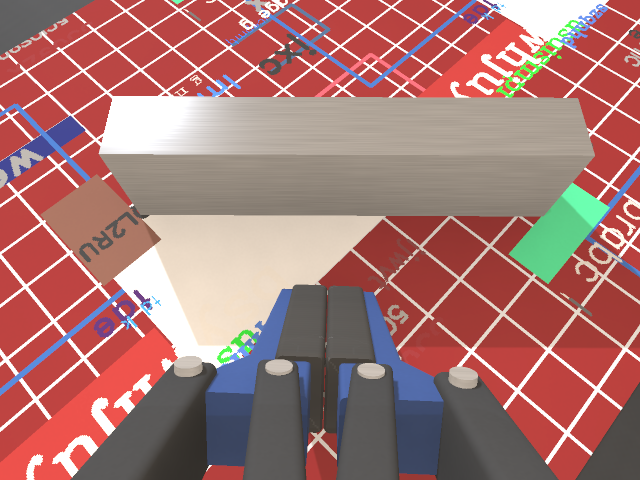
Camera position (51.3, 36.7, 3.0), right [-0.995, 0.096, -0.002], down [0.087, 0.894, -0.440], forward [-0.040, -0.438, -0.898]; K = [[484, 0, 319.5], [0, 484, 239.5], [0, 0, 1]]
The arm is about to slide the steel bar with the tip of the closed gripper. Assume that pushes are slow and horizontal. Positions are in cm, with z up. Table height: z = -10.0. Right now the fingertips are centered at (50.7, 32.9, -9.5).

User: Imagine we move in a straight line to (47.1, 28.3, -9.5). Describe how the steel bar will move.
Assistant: It slides, and turns counterclockwise by about 20° (seen from above).

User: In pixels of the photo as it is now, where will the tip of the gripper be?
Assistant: (426, 160)
